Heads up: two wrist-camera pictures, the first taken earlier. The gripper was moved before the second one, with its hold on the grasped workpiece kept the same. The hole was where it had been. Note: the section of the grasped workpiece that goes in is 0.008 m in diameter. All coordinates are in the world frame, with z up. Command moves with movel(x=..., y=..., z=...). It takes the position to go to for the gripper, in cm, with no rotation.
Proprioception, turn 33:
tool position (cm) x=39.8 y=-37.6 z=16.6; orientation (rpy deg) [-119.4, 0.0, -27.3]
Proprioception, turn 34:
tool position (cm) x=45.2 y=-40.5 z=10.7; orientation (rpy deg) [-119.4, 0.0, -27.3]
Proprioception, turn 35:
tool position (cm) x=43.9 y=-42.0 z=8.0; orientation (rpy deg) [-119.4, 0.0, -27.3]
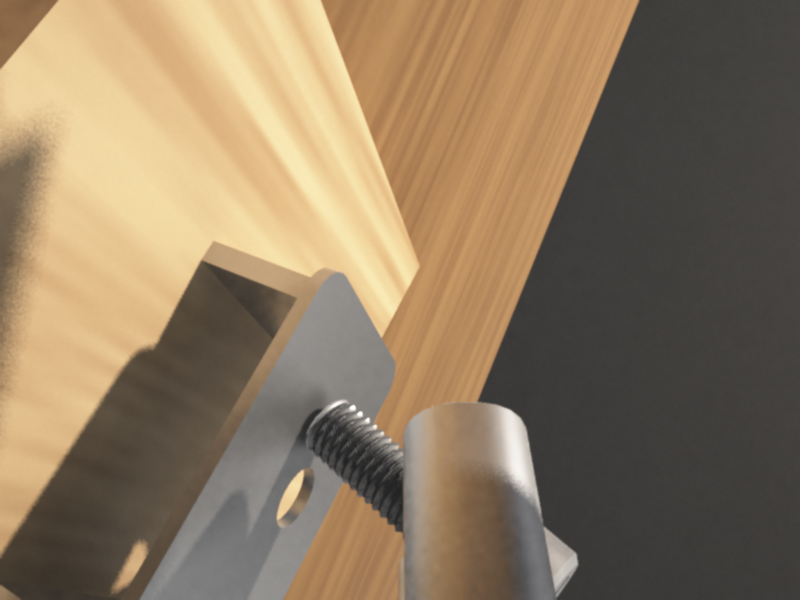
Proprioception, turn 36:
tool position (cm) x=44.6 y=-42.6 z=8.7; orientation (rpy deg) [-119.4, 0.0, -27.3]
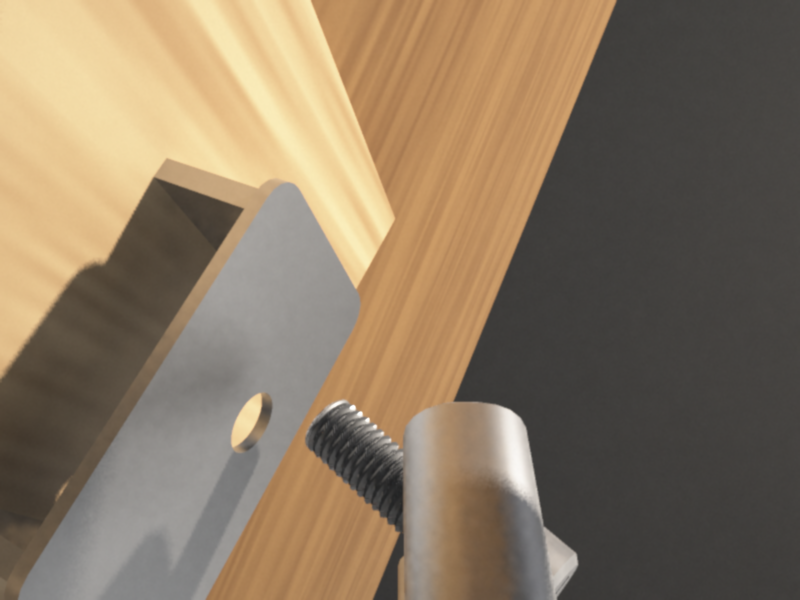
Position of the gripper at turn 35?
x=43.9 y=-42.0 z=8.0

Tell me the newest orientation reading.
[-119.4, 0.0, -27.3]
